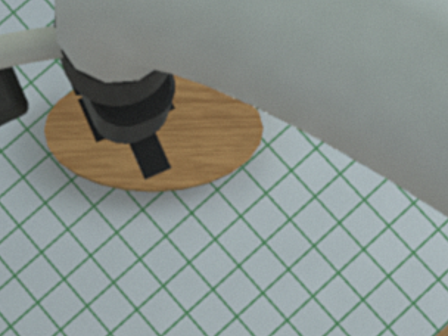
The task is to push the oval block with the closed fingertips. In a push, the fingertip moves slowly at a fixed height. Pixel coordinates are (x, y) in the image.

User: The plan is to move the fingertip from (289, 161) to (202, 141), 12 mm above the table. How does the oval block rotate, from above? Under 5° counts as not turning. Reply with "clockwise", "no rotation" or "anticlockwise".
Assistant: no rotation

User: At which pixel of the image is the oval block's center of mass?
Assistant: (153, 131)

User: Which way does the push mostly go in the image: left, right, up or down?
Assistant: left
